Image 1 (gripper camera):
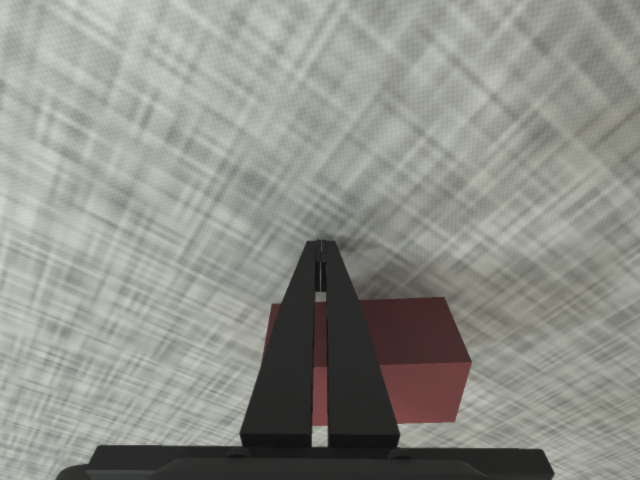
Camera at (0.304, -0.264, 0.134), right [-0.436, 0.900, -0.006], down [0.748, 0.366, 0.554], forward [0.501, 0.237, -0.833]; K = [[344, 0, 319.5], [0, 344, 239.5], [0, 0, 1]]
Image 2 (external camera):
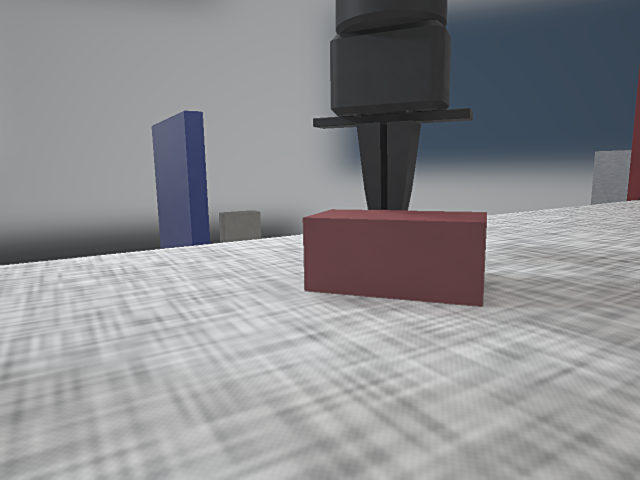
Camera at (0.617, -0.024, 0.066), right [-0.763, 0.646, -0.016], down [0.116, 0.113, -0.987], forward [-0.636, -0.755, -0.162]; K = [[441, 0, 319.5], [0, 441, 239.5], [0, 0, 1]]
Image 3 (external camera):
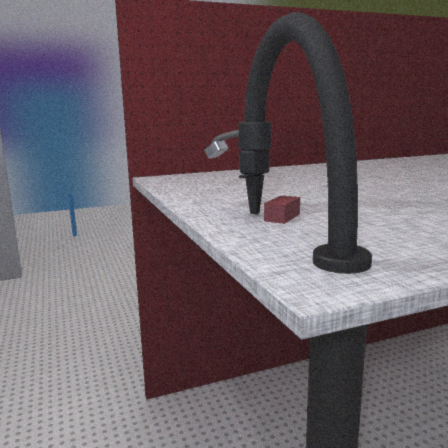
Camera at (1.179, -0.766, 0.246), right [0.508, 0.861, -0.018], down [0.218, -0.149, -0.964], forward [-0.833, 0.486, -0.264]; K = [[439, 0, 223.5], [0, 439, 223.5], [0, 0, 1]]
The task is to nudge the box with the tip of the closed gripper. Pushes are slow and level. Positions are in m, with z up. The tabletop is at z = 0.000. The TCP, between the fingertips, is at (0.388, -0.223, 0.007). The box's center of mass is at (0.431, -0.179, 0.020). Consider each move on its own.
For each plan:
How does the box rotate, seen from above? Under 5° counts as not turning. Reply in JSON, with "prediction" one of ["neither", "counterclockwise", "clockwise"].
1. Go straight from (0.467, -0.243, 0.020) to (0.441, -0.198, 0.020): {"prediction": "neither"}
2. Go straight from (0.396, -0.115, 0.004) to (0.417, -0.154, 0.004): {"prediction": "neither"}
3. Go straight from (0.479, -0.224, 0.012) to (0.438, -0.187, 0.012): {"prediction": "neither"}
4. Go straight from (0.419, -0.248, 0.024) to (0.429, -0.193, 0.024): {"prediction": "counterclockwise"}
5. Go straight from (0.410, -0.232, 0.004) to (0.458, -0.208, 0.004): {"prediction": "counterclockwise"}
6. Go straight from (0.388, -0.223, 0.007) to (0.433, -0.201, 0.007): {"prediction": "counterclockwise"}
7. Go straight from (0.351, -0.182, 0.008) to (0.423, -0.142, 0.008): {"prediction": "clockwise"}
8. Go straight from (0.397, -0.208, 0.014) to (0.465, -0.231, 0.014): {"prediction": "counterclockwise"}
